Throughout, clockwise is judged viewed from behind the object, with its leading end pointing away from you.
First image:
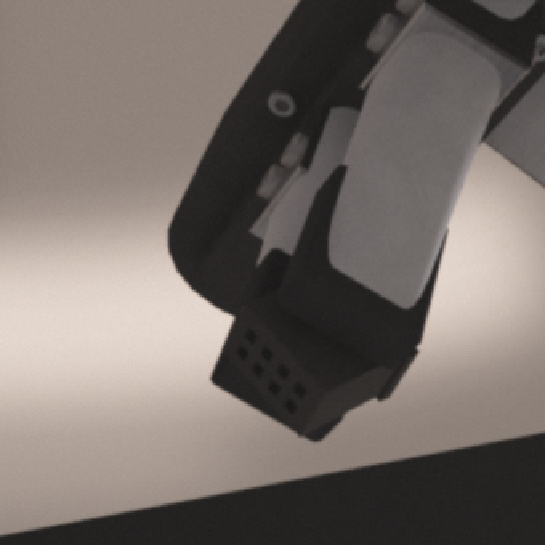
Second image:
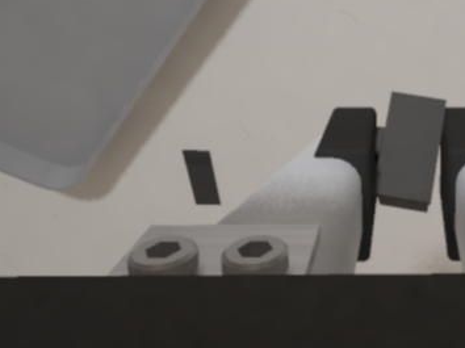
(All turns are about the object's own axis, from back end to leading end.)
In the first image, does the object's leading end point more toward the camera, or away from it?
toward

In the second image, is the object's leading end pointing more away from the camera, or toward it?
away

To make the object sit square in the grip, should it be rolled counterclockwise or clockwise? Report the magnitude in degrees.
counterclockwise, 10°
